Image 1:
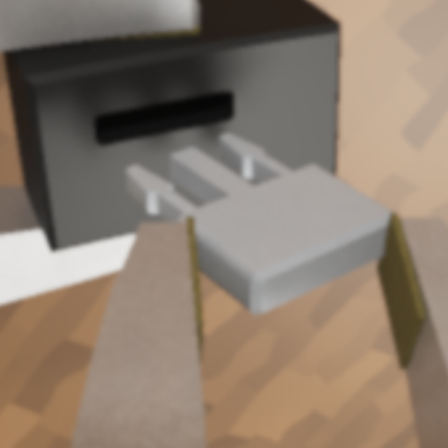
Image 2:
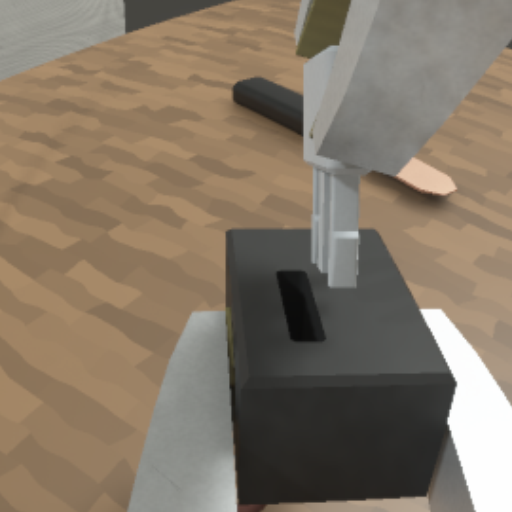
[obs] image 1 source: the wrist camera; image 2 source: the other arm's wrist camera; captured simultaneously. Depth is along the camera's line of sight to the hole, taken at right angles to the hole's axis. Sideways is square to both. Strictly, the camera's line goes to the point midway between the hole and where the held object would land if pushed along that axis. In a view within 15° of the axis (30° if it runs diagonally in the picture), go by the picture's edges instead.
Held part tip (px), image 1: (179, 161)
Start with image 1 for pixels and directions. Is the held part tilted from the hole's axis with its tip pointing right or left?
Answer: Left
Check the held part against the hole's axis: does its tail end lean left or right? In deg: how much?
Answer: Right, 14°
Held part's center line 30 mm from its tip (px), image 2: (335, 89)
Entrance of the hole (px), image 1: (166, 117)
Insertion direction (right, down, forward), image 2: [0.02, 0.80, 0.59]
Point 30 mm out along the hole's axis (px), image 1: (234, 208)
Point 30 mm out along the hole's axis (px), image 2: (309, 130)
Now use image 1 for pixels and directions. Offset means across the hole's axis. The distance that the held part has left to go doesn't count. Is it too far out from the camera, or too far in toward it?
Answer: Too far out from the camera, 4.6 mm.
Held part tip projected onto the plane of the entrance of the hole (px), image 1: (168, 146)
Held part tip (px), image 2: (332, 273)
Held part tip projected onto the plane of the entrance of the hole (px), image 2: (329, 302)
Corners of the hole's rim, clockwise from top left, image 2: (275, 270), (305, 270), (327, 342), (291, 342)
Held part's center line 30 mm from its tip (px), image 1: (304, 245)
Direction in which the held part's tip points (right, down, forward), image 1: [-0.52, -0.49, 0.70]
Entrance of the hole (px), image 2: (299, 303)
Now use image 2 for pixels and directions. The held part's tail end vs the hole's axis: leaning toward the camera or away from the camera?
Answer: Away
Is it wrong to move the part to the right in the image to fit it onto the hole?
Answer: Yes
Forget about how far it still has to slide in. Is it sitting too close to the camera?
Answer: No
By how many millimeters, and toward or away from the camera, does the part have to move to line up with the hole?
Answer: 1.2 mm toward the camera.
